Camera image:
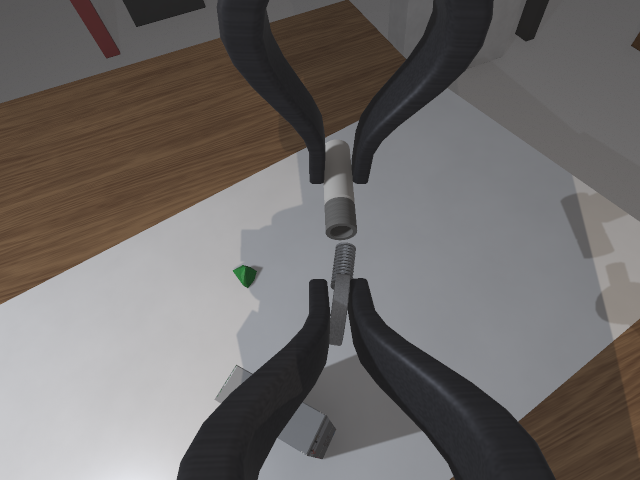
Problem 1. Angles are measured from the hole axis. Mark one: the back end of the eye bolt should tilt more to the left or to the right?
right

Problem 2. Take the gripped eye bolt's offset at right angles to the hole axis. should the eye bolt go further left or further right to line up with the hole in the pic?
further left

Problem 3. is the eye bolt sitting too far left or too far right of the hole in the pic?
too far right

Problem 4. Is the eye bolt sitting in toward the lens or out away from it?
in

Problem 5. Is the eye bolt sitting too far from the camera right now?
No

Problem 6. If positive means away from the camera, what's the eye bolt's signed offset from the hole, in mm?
-4.2 mm
